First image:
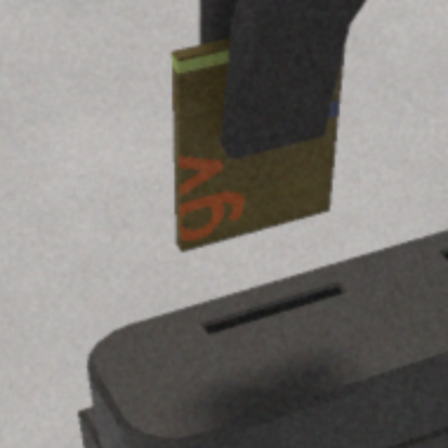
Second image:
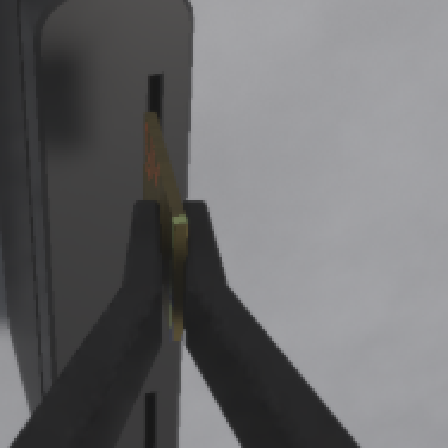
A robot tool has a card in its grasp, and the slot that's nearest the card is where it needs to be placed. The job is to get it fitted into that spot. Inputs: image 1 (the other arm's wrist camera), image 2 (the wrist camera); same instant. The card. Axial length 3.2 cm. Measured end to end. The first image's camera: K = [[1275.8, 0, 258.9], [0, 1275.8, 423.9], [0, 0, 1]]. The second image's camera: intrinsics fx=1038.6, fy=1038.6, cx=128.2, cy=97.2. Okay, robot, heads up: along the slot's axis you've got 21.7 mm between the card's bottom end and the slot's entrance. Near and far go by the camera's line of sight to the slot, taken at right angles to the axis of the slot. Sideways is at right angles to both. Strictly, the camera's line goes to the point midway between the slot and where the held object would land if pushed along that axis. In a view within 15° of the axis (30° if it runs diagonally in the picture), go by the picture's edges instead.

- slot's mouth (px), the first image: (274, 307)
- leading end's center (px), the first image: (254, 228)
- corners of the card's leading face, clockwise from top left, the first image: (175, 245), (323, 204), (329, 212), (181, 253)
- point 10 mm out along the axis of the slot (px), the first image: (273, 256)
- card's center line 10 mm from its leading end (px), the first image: (256, 173)
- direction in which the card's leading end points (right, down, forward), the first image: [-0.03, 0.66, 0.75]
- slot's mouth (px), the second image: (155, 127)
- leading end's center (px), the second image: (149, 166)
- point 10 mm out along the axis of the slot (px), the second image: (169, 154)
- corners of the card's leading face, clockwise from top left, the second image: (143, 111), (155, 110), (153, 218), (142, 219)
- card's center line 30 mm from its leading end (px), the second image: (177, 277)
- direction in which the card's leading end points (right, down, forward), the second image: [-0.13, -0.52, 0.84]
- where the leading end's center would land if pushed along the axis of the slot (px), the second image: (118, 106)
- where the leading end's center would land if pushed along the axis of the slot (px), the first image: (258, 344)
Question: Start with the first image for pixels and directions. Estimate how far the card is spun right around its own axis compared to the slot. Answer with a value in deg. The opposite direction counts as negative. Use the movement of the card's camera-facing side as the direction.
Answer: 0.0
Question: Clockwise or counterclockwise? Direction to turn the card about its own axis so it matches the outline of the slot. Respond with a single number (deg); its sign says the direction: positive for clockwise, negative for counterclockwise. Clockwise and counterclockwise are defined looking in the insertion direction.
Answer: 0.0
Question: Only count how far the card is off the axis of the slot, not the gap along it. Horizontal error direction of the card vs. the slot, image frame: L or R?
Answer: L
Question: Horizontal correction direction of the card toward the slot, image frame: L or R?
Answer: R
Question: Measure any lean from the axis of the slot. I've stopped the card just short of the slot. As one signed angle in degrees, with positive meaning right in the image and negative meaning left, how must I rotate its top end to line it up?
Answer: -3.4°
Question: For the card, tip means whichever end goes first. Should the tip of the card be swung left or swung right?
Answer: It should be swung right.
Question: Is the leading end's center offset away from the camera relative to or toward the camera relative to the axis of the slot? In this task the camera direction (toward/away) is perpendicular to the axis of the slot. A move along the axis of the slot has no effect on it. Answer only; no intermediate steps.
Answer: toward
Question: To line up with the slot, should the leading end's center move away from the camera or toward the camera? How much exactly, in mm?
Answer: away, 10 mm
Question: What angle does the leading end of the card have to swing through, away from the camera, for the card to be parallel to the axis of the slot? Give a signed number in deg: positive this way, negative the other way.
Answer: -7.1
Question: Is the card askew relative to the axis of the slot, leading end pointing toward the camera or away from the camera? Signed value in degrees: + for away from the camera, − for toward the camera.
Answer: +7.1
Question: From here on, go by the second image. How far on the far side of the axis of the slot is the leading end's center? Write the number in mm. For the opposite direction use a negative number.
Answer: -9
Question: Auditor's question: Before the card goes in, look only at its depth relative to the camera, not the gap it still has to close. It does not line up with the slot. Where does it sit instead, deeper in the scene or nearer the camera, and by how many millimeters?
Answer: Nearer the camera, 9 mm
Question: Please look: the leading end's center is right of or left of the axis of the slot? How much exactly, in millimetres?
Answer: left, 4 mm
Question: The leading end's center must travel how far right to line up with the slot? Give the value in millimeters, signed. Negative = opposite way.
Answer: +4
